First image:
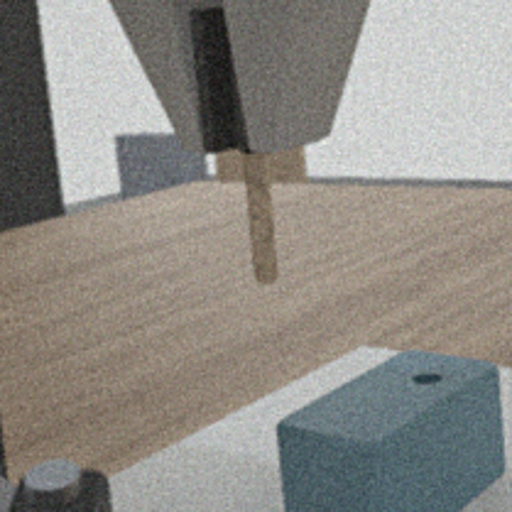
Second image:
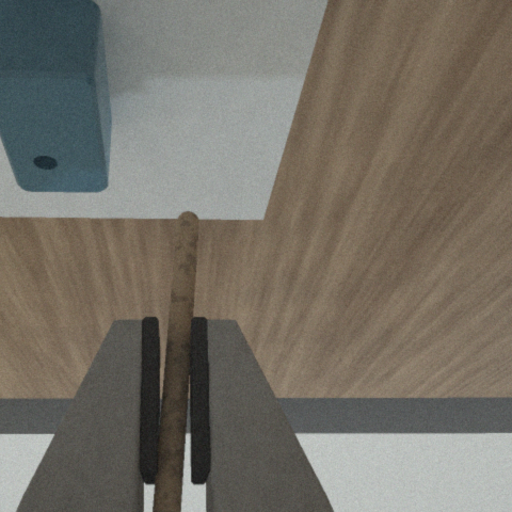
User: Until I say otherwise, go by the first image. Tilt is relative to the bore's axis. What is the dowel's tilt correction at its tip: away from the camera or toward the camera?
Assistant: The tip needs 5.4° toward the camera.
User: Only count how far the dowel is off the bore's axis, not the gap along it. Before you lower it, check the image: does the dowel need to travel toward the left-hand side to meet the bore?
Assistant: No
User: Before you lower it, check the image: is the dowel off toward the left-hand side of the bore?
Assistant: Yes
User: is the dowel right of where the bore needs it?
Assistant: no
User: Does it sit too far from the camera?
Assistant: Yes.
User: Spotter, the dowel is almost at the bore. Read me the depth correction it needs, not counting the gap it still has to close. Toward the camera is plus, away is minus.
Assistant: +14.3 mm
